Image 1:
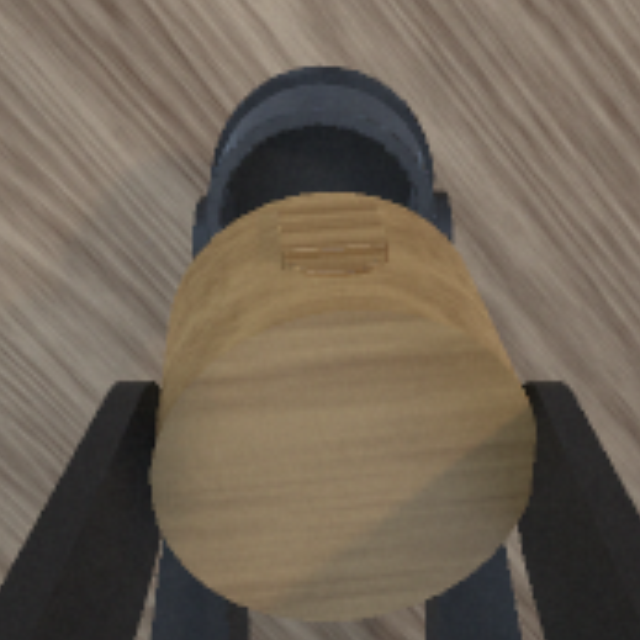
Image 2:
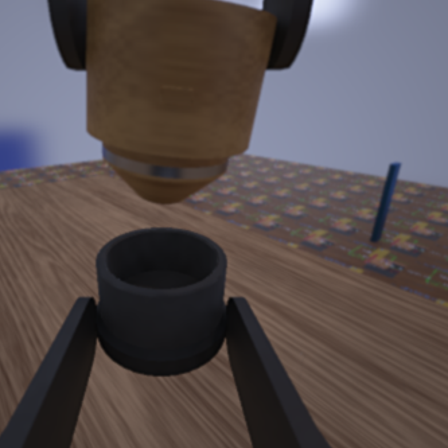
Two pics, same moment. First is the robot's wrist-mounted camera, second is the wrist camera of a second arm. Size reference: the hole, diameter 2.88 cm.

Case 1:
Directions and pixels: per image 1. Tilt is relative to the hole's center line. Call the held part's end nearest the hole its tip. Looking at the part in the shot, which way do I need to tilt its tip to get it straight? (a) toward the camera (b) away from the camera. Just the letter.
b

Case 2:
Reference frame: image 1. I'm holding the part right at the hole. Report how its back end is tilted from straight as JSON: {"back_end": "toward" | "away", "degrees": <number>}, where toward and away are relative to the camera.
{"back_end": "away", "degrees": 3}

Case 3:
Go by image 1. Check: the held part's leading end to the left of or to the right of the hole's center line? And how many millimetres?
0.0 mm
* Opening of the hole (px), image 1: (320, 220)
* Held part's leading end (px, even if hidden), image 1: (316, 270)
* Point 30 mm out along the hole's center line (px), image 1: (313, 321)
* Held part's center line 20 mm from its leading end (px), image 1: (331, 363)
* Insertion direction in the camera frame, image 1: [-0.01, -0.30, 0.95]
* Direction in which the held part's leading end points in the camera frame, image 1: [-0.11, -0.36, 0.93]
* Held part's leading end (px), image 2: (161, 193)
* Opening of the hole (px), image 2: (161, 254)
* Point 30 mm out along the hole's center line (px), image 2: (161, 137)
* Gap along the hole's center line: 16.7 mm
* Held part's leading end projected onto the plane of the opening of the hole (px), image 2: (161, 254)
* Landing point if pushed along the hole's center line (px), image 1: (320, 221)

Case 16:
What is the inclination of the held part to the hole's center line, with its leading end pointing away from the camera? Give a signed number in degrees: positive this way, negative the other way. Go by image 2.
+4
